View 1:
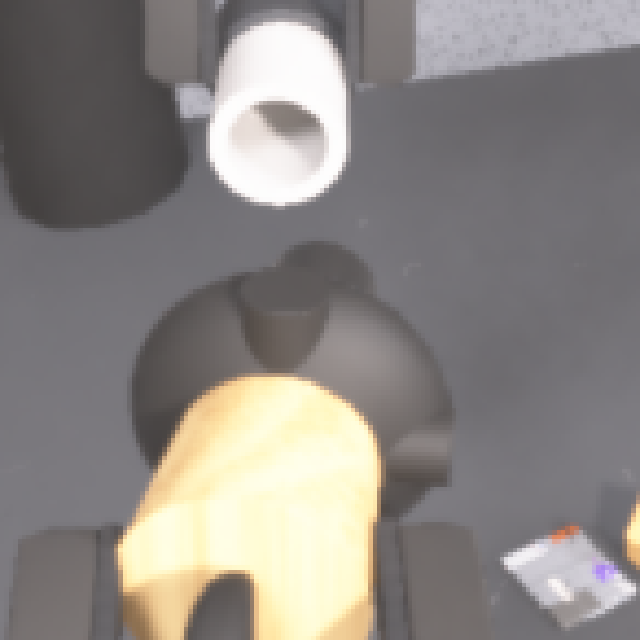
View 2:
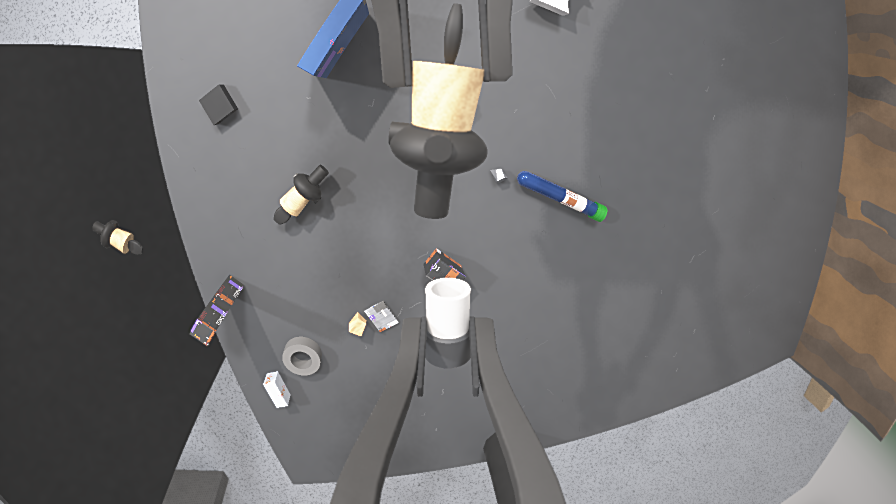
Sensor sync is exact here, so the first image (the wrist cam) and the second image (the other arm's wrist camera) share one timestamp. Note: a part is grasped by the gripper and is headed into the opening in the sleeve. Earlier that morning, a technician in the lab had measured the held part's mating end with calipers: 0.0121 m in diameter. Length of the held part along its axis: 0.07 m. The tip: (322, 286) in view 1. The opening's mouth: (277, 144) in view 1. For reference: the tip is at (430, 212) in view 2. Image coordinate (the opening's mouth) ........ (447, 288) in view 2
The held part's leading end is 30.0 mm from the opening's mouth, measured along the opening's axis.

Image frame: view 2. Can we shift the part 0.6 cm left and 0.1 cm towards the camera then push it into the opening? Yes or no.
No. That move goes the wrong way. Swing the part's tail end 7° left, pivoting on its tip. Shift the part 0.6 cm right and 0.1 cm towards the camera. Then guide it straight in.
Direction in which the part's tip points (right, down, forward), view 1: [0.17, -0.52, 0.84]
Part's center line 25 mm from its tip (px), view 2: (439, 142)
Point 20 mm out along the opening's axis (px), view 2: (447, 240)
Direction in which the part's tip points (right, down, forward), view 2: [-0.13, 0.89, 0.43]
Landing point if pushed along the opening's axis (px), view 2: (432, 287)
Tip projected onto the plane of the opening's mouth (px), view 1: (325, 151)
